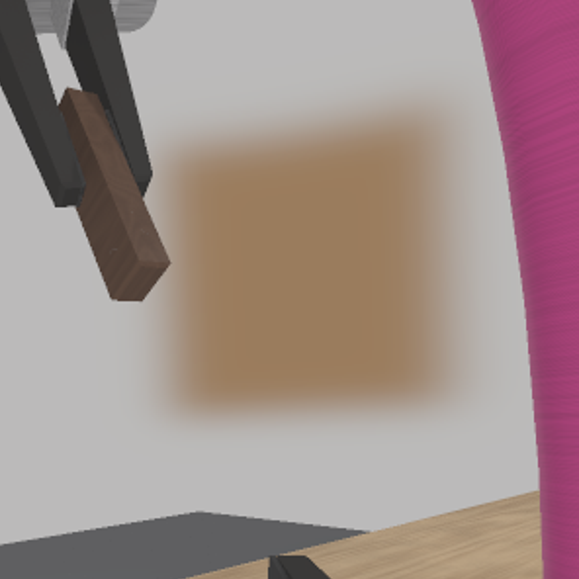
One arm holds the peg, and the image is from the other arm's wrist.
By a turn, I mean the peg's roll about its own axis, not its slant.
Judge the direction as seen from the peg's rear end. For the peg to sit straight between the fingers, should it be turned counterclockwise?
No
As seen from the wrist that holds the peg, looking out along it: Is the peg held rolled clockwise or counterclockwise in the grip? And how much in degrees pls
16 degrees counterclockwise
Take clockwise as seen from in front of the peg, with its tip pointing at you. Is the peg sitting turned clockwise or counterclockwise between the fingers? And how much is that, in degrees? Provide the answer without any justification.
16 degrees clockwise
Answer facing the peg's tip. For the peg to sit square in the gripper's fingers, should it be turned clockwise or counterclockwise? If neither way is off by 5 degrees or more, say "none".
Counterclockwise
